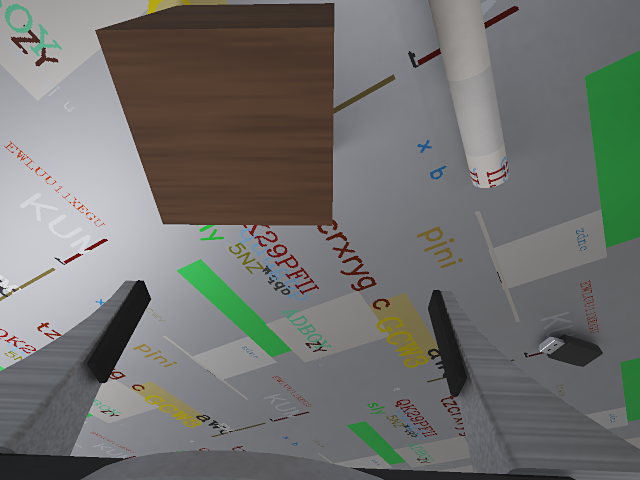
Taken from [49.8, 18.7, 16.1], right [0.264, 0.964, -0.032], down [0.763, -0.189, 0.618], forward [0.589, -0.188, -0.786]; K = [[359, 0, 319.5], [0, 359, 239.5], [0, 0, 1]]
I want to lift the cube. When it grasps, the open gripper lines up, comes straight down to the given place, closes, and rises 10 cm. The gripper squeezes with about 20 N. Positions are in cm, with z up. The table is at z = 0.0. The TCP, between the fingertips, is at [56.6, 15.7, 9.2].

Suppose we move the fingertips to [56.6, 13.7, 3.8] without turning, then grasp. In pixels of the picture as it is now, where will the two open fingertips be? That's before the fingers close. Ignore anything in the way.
[158, 199] and [349, 205]

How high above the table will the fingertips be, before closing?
3.8 cm

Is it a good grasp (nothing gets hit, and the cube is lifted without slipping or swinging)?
No
